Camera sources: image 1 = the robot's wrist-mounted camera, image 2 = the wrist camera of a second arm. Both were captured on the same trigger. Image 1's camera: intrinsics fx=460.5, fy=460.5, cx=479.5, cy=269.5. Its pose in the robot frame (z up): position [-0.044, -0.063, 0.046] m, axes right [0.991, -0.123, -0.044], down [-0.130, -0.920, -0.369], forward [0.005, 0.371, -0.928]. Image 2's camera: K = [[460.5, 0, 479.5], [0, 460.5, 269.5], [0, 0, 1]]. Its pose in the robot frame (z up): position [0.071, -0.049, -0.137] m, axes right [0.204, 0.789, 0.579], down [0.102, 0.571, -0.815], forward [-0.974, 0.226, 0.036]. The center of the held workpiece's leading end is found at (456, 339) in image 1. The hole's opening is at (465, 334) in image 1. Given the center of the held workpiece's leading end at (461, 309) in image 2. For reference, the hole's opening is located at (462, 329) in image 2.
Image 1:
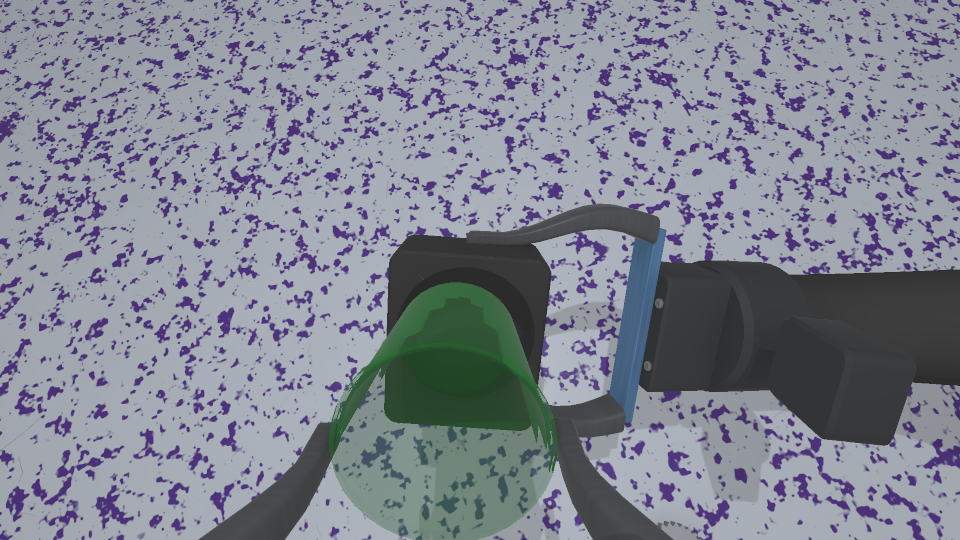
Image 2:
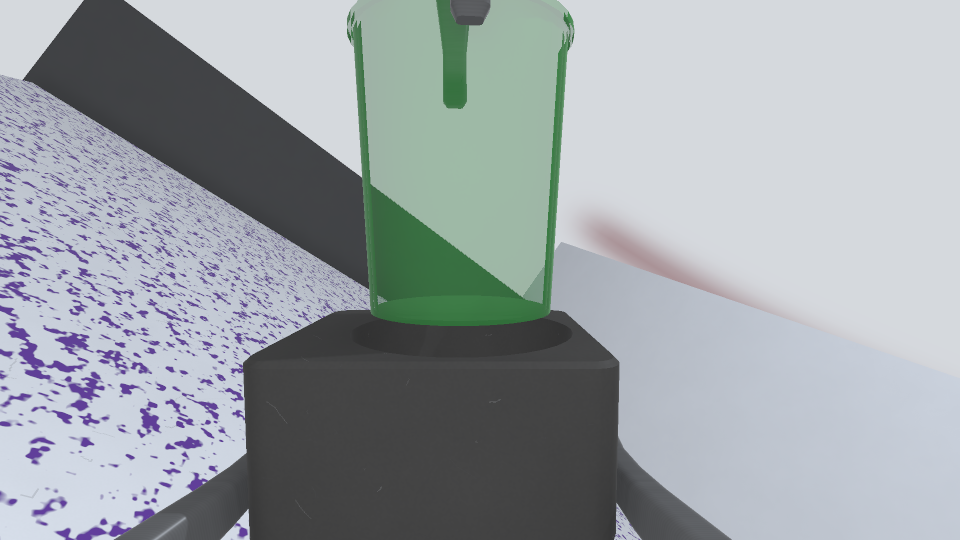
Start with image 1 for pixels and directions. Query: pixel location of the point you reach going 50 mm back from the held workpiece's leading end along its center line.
(449, 400)
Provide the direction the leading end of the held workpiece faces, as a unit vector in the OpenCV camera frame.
[0.00, -0.24, 0.97]
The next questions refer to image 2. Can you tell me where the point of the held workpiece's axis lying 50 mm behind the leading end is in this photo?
(461, 130)
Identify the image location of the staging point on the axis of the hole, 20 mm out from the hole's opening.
(462, 257)
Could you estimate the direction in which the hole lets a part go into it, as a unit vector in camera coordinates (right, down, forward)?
[0.00, 1.00, 0.07]
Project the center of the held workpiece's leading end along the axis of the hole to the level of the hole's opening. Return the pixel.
(461, 326)
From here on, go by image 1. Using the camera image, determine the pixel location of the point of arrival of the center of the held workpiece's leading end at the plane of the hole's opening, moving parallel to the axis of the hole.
(457, 335)
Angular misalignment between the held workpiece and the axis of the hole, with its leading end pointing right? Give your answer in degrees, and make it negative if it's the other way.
0
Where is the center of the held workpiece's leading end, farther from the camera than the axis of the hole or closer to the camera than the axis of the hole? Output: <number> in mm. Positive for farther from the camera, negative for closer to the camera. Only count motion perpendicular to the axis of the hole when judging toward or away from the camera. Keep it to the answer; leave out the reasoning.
0
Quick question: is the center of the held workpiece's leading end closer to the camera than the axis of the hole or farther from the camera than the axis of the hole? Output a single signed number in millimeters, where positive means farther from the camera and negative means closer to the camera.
0
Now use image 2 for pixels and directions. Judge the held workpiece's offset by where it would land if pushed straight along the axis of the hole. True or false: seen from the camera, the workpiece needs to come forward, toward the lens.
True
